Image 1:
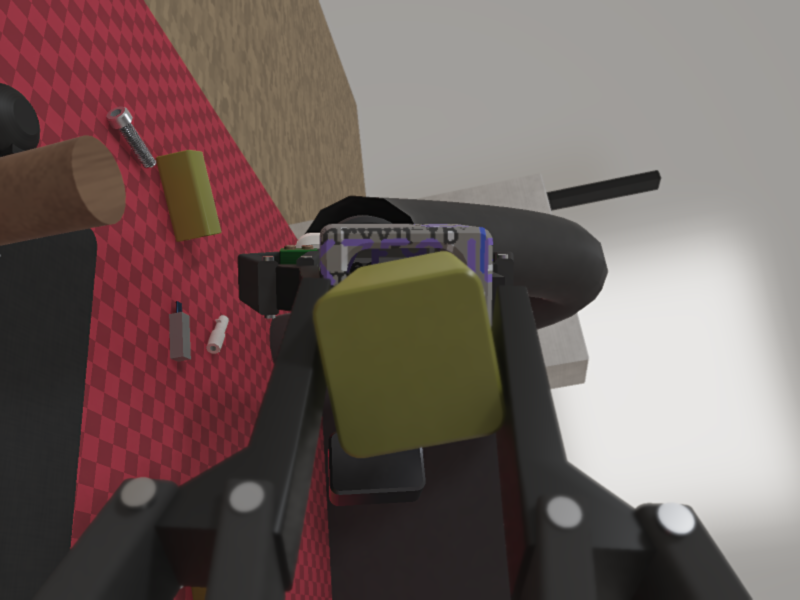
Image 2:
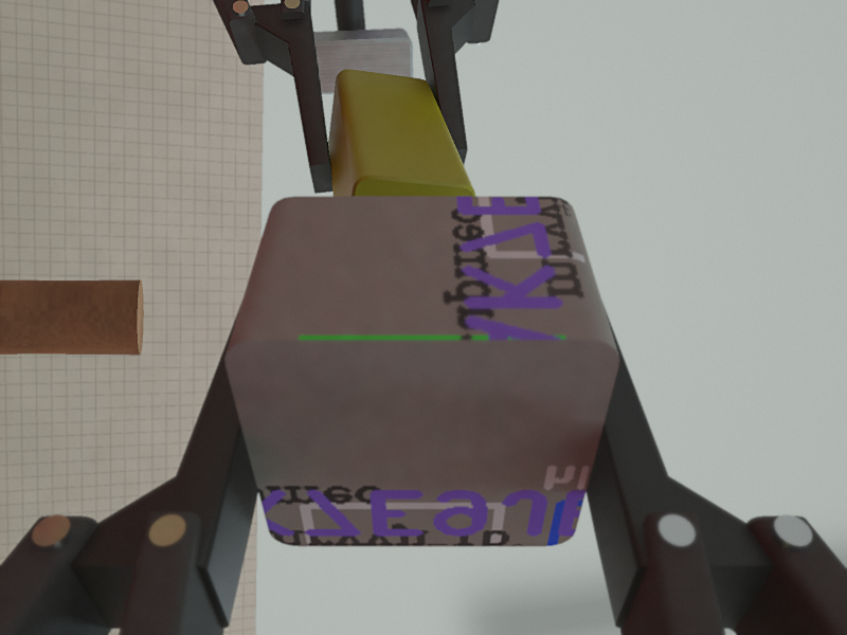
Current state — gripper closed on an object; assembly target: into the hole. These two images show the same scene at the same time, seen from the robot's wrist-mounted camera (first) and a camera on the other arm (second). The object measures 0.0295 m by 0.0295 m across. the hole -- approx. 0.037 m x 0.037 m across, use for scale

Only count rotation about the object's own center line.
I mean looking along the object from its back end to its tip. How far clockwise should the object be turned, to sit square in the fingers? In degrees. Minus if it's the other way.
13

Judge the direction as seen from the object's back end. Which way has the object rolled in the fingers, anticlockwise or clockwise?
Anticlockwise
